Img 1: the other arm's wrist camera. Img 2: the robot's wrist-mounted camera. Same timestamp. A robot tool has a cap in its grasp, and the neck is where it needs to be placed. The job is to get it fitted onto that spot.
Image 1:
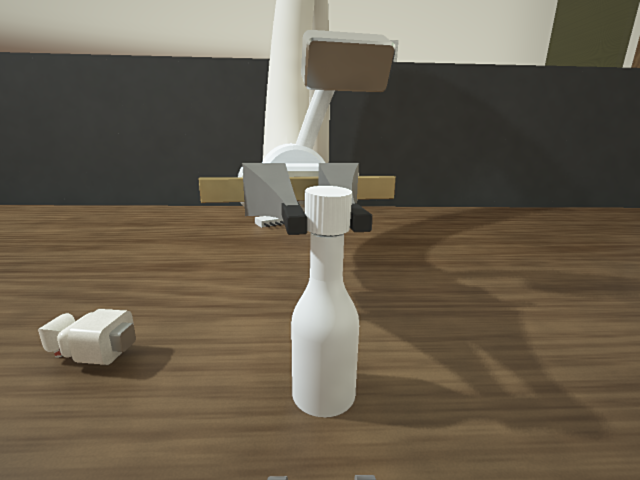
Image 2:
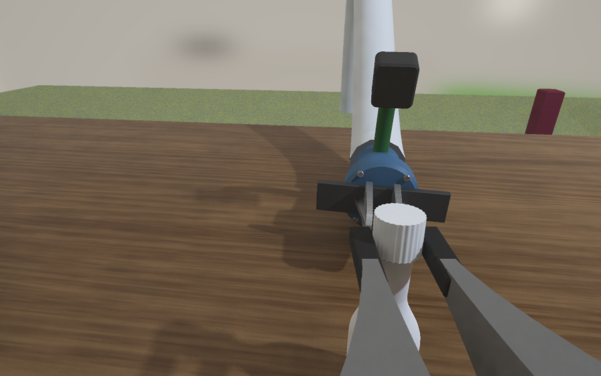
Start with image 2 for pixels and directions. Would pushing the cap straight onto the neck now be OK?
Not yet. Tilt the cap's upper end 3° toward the viewer, pivoting on its lower end. Then push it straight on.
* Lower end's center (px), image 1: [327, 227]
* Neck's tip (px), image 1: [327, 232]
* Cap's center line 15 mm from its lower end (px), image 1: [328, 192]
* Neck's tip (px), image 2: [395, 253]
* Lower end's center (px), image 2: [396, 249]
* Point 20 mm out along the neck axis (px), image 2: [401, 208]
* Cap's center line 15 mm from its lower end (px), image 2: [399, 215]
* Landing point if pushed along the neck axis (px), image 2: [395, 253]
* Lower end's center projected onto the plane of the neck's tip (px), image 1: [326, 231]
